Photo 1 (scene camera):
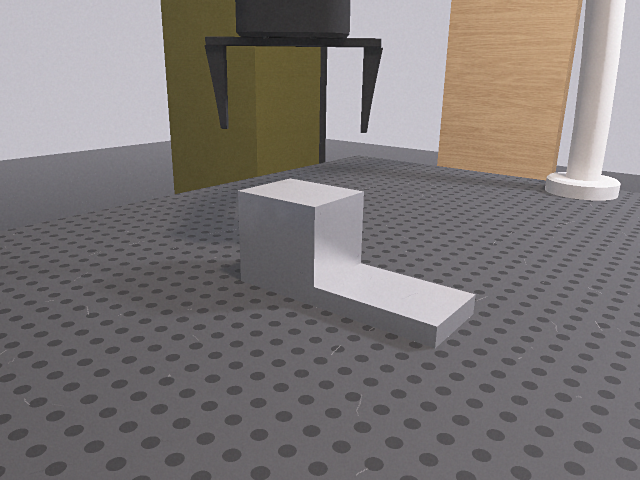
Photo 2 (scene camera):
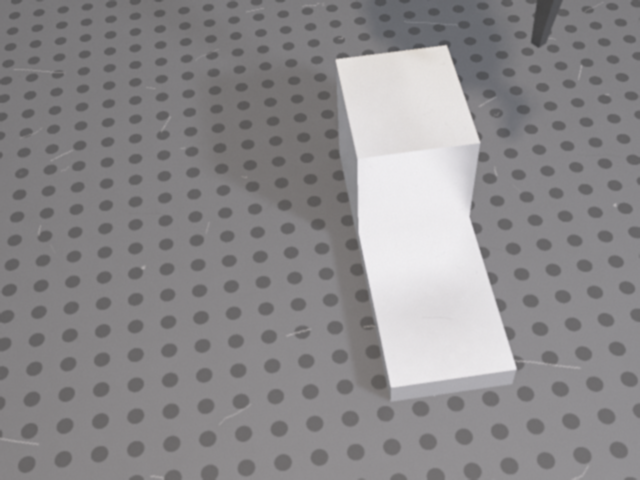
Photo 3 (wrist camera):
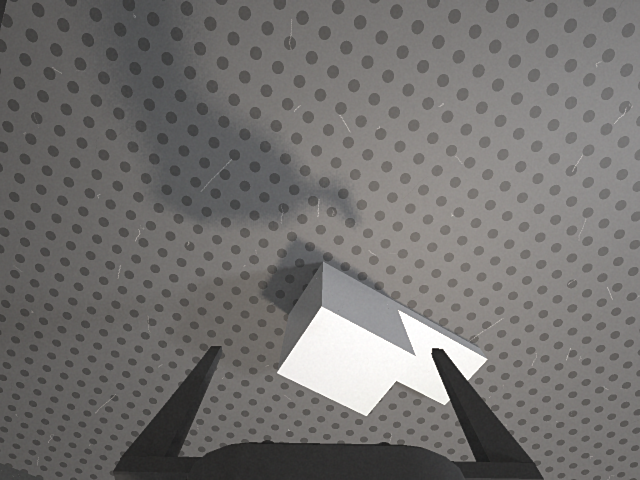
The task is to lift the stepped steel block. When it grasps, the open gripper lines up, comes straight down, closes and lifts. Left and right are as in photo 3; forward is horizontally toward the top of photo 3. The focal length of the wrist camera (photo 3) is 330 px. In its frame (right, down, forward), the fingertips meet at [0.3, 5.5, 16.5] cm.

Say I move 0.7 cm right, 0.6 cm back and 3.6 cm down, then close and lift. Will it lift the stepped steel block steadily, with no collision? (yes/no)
no

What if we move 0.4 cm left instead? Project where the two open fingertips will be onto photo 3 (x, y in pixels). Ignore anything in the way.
[214, 348] and [423, 351]

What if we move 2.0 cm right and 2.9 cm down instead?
[270, 318] and [450, 319]

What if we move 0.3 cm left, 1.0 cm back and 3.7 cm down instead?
[236, 324] and [406, 325]

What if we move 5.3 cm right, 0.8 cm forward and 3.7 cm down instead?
[327, 298] and [503, 299]
